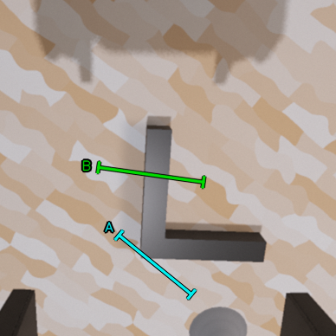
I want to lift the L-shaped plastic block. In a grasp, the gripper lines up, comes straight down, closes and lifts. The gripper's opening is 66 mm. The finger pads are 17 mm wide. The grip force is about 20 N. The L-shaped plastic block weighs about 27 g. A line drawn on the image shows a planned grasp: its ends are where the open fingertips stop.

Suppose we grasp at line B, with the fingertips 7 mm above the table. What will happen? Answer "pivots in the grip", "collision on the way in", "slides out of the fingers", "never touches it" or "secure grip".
secure grip
